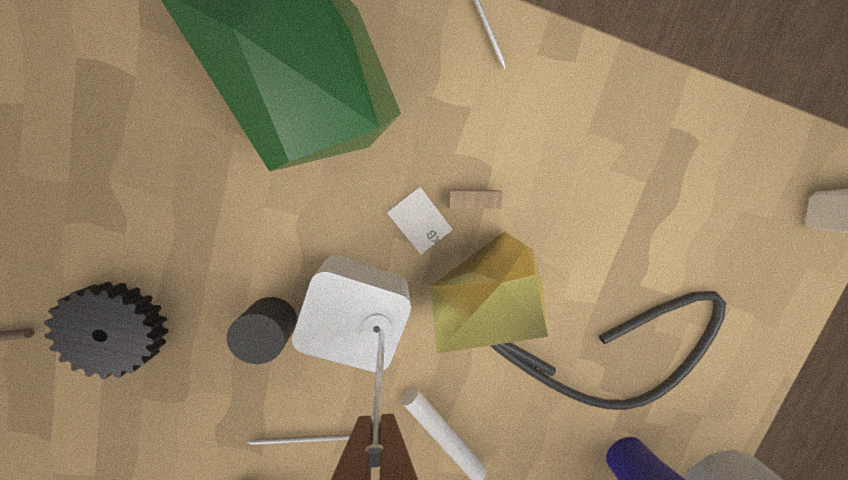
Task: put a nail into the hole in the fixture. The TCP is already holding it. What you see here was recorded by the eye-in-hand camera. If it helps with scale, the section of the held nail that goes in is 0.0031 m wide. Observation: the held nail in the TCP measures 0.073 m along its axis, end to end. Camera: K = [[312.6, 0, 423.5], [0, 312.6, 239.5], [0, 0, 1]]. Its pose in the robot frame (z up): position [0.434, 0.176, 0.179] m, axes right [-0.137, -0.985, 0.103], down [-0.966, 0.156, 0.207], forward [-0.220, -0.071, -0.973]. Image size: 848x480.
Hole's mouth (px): (376, 329)
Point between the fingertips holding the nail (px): (377, 423)
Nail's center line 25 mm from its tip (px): (380, 357)
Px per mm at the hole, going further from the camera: 1.8
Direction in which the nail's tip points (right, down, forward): [-0.10, -0.21, 0.97]
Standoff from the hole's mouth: 1.2 mm
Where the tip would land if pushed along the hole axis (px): (382, 327)
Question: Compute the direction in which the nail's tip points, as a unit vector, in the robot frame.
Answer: [0.00, 0.00, -1.00]
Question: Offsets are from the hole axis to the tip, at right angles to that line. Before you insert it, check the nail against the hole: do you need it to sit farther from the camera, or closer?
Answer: Farther
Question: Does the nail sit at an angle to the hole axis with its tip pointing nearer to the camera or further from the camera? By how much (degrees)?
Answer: 0°
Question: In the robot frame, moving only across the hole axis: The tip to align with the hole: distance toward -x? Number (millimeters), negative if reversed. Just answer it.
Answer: 0.3
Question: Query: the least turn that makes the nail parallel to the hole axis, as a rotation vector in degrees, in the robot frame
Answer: [0, 0, 0]
